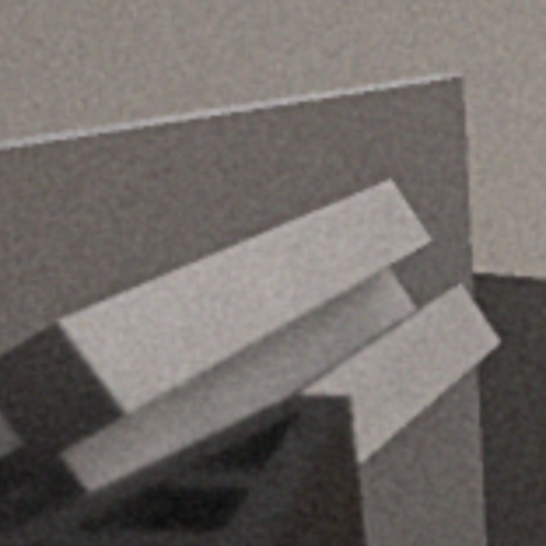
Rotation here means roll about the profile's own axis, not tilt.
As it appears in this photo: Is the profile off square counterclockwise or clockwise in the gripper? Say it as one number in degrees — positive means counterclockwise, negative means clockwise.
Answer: 29.6
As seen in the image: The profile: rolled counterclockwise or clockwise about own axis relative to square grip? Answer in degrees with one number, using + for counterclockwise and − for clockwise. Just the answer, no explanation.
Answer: 29.6
